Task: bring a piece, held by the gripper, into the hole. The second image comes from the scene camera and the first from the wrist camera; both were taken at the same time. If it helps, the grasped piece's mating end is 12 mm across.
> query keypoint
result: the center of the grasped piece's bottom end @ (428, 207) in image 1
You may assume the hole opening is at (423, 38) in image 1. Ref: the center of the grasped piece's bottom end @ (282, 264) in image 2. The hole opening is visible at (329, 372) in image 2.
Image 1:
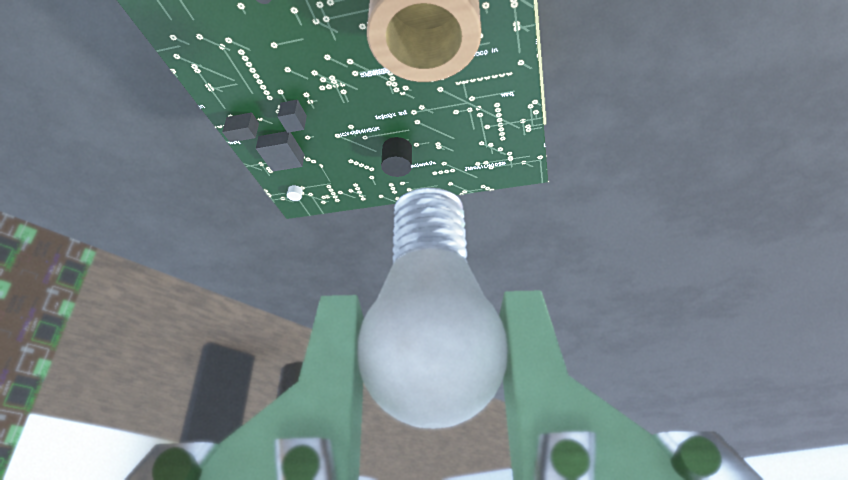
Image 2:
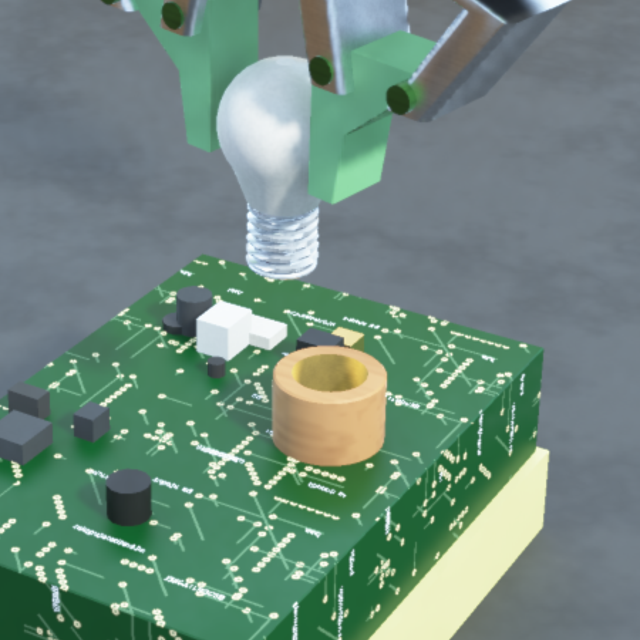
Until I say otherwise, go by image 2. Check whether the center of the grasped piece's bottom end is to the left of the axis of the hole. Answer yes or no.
Yes
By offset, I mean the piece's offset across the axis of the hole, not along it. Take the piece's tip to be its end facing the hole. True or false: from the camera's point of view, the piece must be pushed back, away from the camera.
True
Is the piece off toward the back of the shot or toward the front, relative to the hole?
Toward the front
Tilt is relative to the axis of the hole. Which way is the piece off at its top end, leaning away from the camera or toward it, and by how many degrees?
Toward the camera, 1.9°
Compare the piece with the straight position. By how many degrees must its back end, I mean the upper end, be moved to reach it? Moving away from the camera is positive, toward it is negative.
+1.9°
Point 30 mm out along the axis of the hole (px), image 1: (422, 167)
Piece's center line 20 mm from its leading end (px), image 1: (431, 314)
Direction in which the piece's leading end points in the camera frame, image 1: [-0.02, -0.85, 0.53]
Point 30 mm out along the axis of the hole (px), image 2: (334, 219)
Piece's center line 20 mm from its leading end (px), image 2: (284, 155)
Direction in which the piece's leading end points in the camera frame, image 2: [-0.02, 0.88, 0.48]
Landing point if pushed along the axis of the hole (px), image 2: (279, 403)
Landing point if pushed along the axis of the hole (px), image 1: (429, 98)
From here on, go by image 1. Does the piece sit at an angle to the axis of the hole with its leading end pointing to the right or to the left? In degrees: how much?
1.5° left
